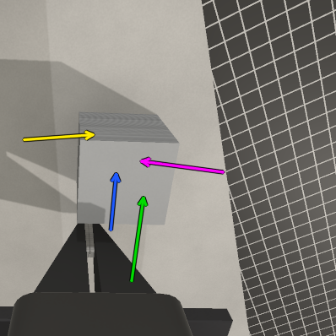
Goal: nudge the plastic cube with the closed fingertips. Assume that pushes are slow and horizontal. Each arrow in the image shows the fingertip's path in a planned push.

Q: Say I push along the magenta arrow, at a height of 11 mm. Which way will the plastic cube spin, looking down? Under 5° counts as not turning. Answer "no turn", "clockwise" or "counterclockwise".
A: no turn

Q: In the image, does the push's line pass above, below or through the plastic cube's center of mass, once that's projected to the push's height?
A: Through it

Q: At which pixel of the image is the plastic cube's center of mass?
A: (119, 165)

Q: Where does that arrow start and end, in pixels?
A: From (223, 172) to (142, 161)
